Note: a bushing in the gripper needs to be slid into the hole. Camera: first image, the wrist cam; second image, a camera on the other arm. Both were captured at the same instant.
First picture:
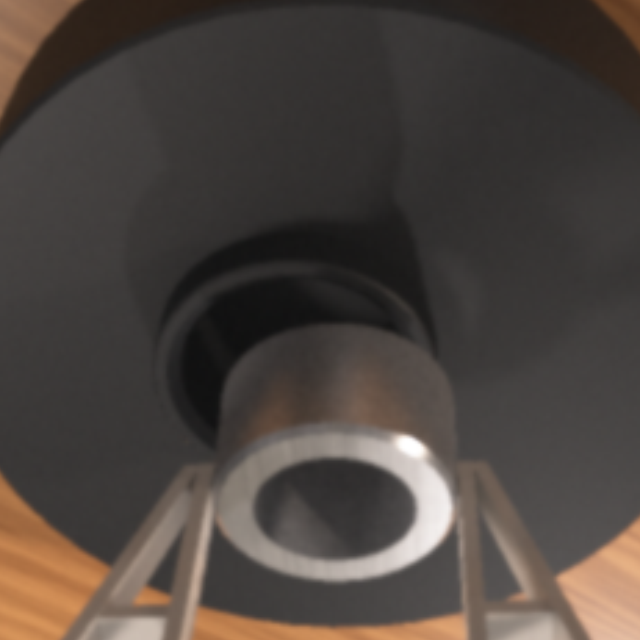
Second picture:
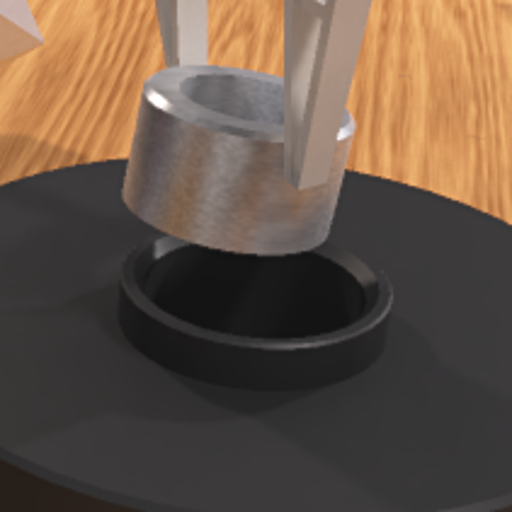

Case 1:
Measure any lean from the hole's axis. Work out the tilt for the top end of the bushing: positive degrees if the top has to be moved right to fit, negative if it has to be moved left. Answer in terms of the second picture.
-6.5°

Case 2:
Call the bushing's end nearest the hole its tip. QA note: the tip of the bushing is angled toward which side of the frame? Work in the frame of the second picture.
Left

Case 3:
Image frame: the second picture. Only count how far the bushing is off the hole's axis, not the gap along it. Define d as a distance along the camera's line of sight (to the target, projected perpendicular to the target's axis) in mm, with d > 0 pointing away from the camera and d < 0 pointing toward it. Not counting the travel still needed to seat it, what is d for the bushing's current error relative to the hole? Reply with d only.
4.0

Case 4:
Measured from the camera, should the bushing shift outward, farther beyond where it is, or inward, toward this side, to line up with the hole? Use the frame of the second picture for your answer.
Inward

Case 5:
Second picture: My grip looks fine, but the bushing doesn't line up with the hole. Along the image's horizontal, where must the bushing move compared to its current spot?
To the right of it.

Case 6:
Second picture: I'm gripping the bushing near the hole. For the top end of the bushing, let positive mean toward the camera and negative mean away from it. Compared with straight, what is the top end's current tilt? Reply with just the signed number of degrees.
-4.2

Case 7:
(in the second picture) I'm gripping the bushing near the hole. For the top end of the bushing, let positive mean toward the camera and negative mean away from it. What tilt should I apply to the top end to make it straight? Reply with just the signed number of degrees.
4.2
